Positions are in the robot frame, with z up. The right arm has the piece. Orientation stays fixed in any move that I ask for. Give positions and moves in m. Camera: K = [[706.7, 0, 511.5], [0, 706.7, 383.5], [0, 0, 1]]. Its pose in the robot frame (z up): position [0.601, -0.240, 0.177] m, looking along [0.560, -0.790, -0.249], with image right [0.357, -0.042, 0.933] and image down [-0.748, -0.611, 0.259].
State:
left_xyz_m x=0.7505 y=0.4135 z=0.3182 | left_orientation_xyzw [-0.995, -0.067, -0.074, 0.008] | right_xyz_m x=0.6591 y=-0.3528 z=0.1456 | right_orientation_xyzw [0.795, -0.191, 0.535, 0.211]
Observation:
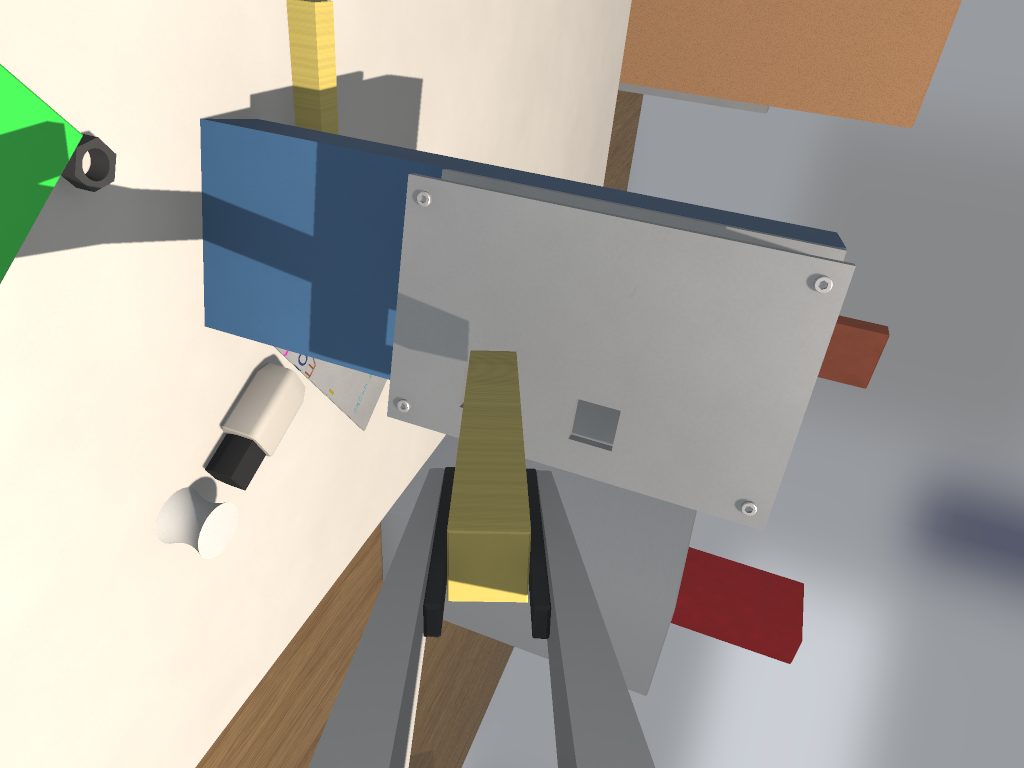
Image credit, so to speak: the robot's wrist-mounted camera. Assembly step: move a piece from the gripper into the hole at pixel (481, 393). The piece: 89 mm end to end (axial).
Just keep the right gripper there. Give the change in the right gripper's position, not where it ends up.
x=0.0000 y=0.0000 z=0.0000

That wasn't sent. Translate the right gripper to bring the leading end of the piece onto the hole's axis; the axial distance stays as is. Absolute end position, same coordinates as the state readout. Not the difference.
x=0.6527 y=-0.3635 z=0.1394

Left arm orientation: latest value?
[-0.995, -0.067, -0.074, 0.008]
